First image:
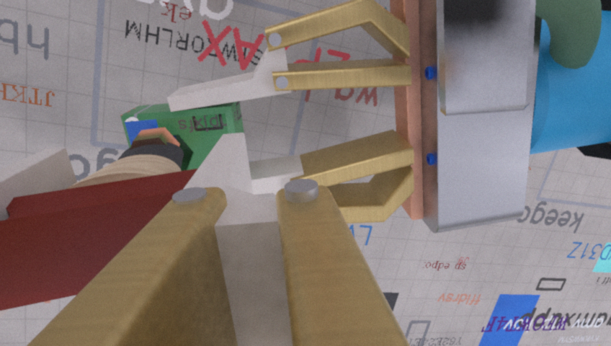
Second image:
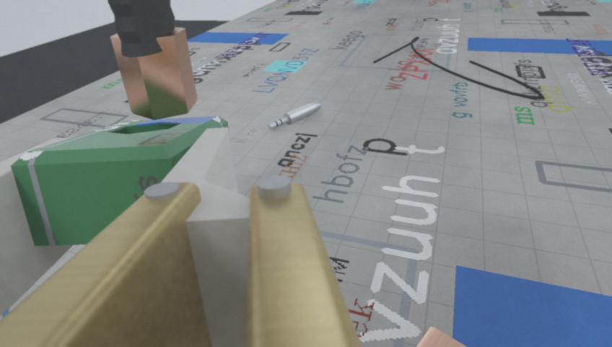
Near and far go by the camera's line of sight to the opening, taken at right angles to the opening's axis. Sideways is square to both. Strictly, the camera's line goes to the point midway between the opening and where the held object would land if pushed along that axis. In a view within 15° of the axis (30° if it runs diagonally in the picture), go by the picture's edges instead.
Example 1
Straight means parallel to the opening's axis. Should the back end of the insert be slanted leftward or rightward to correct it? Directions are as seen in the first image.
It should be slanted leftward.

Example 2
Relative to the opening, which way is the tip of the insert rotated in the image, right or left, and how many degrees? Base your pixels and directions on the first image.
Left, 14 degrees

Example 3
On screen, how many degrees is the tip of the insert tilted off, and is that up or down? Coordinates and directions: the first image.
4°, down

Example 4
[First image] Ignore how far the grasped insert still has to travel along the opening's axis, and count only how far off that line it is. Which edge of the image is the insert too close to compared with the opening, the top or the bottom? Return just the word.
top

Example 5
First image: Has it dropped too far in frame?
No

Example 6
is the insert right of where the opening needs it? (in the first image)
no

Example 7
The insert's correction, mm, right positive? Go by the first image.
3.2 mm

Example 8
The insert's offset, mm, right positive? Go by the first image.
-3.2 mm
